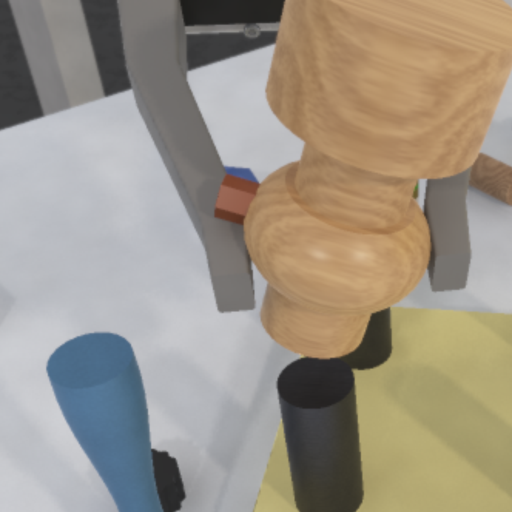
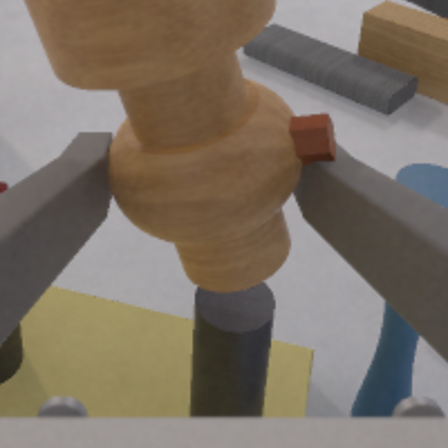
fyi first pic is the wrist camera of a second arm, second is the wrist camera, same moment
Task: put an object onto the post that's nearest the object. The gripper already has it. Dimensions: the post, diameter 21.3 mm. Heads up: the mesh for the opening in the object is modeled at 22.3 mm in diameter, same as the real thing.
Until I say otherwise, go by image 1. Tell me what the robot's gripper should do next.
Swing the object's upper end 18° to the left, pivoting on its bottom. Move the object 0.9 mm to the left and 2.4 mm toward the viewer. Then push it straight on.
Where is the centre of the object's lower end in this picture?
(312, 322)
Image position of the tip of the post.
(315, 381)
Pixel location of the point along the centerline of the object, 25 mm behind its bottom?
(335, 248)
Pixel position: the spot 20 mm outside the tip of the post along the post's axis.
(309, 326)
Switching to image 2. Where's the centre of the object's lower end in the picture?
(236, 250)
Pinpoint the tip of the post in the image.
(234, 299)
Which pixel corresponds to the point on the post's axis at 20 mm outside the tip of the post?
(239, 241)
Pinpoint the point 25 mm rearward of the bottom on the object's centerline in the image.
(209, 170)
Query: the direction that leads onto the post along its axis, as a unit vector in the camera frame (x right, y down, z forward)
[-0.02, 0.89, 0.45]
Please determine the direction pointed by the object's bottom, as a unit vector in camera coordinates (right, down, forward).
[0.28, 0.87, 0.41]
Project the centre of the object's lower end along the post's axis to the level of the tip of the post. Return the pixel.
(231, 306)
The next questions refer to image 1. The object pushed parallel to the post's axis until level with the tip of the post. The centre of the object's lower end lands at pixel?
(318, 374)
